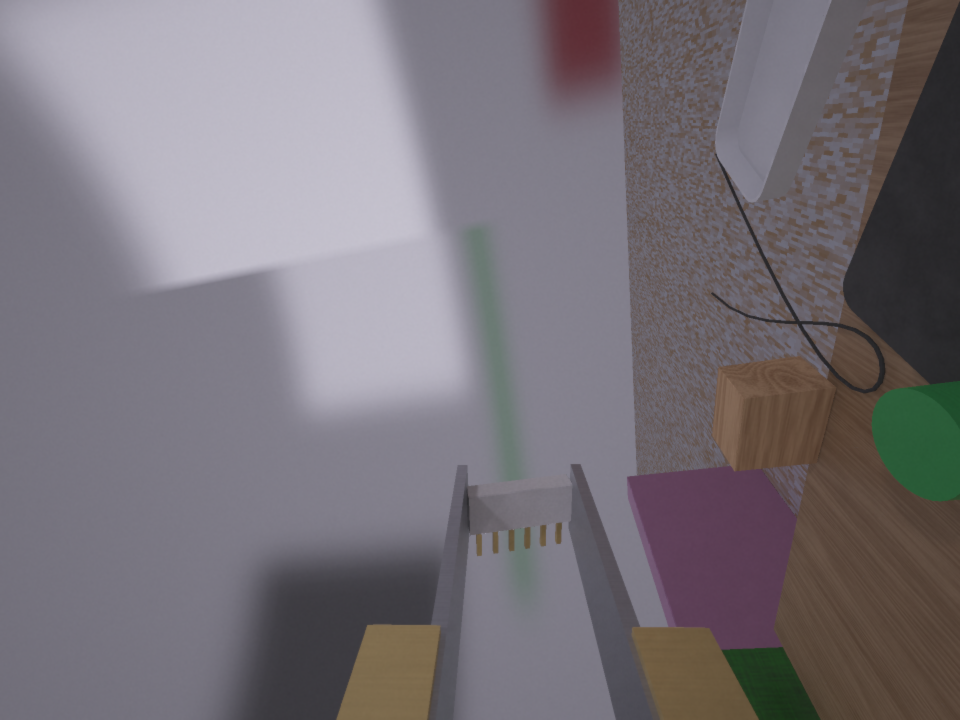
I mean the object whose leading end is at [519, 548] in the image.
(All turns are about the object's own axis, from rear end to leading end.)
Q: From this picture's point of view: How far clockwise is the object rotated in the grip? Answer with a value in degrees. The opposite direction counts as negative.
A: -12
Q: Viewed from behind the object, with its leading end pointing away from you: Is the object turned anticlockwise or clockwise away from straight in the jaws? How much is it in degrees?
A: Anticlockwise, 12°
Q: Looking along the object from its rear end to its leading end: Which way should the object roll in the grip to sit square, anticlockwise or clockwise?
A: Clockwise
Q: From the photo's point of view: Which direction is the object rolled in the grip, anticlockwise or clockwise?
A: Anticlockwise
